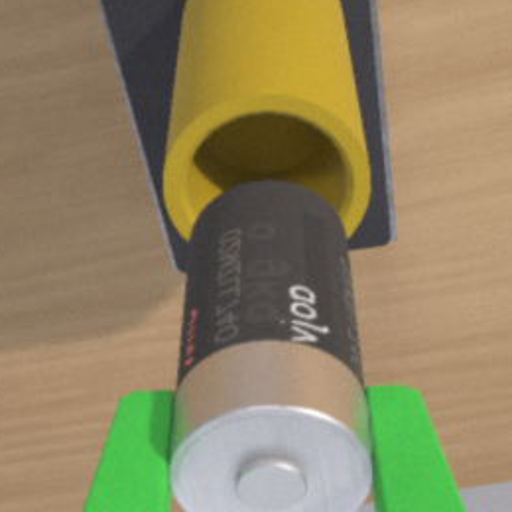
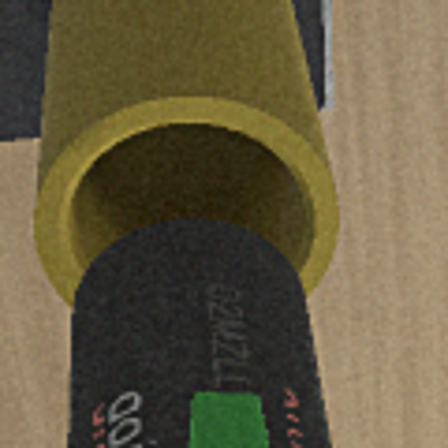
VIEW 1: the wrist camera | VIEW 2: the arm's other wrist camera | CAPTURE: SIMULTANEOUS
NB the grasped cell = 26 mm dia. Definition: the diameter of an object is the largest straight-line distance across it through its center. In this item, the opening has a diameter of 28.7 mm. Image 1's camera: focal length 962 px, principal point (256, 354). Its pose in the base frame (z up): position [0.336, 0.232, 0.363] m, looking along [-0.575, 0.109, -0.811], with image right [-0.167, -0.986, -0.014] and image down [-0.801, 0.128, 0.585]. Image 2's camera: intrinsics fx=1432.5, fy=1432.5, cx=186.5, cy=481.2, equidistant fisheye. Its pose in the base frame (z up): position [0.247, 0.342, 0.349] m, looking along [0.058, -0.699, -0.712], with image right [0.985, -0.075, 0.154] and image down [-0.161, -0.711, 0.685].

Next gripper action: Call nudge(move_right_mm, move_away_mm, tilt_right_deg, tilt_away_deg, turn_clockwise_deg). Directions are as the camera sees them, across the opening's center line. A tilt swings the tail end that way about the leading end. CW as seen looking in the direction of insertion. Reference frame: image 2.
nudge(0.4, 0.1, 0, 0, 0)

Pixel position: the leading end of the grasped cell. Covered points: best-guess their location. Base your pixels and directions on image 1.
(268, 247)

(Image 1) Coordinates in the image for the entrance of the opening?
(266, 189)

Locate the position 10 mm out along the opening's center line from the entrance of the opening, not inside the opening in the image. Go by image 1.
(267, 221)

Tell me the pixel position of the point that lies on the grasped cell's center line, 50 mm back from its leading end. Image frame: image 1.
(271, 480)

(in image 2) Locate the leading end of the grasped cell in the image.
(189, 314)

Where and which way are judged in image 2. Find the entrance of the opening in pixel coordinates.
(187, 230)

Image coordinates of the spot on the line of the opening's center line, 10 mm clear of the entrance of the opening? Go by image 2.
(190, 279)

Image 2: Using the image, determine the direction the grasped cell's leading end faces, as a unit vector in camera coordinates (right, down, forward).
[-0.04, -0.69, 0.72]

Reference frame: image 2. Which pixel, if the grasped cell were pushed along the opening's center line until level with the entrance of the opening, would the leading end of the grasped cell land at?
(183, 229)

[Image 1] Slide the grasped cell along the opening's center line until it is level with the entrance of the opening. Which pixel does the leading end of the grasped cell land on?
(266, 191)
